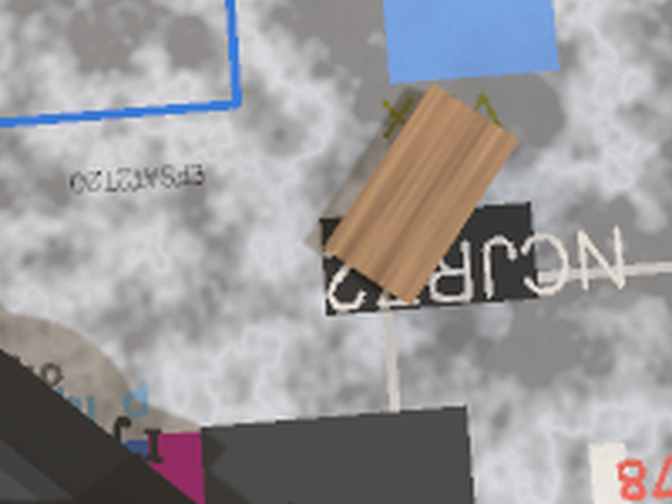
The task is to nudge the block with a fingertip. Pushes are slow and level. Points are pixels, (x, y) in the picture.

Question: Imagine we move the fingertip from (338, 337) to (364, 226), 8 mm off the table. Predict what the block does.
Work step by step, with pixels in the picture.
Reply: In the picture, it goes mostly up.
The center of mass is at (421, 195).
The push's line passes left of the center of mass.
Pushing up, left of the center of mass, turns it clockwise.
Answer: It slides, and turns clockwise by about 10° (seen from above).
